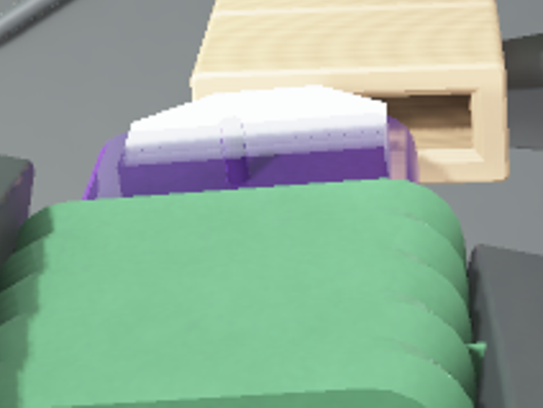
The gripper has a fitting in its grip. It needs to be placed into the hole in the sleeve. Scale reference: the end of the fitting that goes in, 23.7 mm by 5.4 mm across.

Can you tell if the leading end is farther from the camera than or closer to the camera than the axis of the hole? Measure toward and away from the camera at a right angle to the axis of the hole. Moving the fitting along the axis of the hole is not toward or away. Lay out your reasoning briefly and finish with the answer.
Leading end at [268, 100], hole at [349, 129]
Gap along the axis ≈ 0.2 mm
Pushed straight in, it lands at [268, 99]
Its miss has a component of 16.6 px closer to the camera
Scale that way ≈ 9.4 px/mm
Offset = 16.6 / 9.4 = 1.8 mm
So: Closer
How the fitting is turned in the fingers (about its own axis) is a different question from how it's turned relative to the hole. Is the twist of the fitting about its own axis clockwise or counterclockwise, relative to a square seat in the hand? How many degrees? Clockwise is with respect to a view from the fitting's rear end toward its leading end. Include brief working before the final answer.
Across its leading end, its midline runs from [217, 104] to [320, 96]
Square in the fingers, that would run from [217, 91] to [320, 109]
So it's rolled about 16° counterclockwise
So: 16 deg counterclockwise
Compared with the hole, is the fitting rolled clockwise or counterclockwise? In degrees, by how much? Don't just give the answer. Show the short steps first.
Across its leading end, its midline runs from [217, 104] to [320, 96]
Matched to the hole, that would run from [216, 102] to [320, 98]
So it's rolled about 3° counterclockwise
So: 3 deg counterclockwise
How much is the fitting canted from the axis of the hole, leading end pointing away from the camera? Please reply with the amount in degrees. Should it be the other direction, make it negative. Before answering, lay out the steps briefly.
If it were straight, the fitting would be seen about 25° from end-on
It's seen about 25° from end-on
Its rear end leans 25 - 25 = 0°
So: 0
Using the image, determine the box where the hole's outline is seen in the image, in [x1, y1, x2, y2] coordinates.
[226, 97, 474, 159]
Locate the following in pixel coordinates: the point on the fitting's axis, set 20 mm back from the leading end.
[250, 199]
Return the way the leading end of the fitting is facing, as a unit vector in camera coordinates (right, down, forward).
[0.07, -0.24, 0.97]
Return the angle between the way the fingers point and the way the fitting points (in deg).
1
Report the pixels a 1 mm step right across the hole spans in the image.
10.2
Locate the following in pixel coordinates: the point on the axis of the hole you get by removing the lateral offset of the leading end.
[349, 129]
